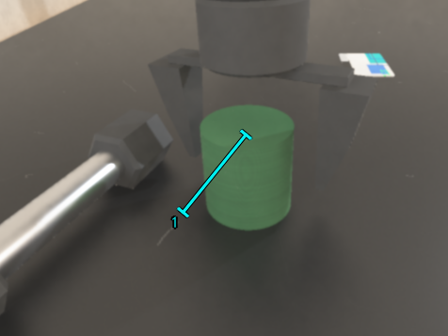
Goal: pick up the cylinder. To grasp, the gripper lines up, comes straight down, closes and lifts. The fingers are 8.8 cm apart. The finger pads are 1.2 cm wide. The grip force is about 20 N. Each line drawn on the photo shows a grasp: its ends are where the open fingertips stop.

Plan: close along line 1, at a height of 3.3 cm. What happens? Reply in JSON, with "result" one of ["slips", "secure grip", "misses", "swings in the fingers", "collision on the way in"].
{"result": "secure grip"}
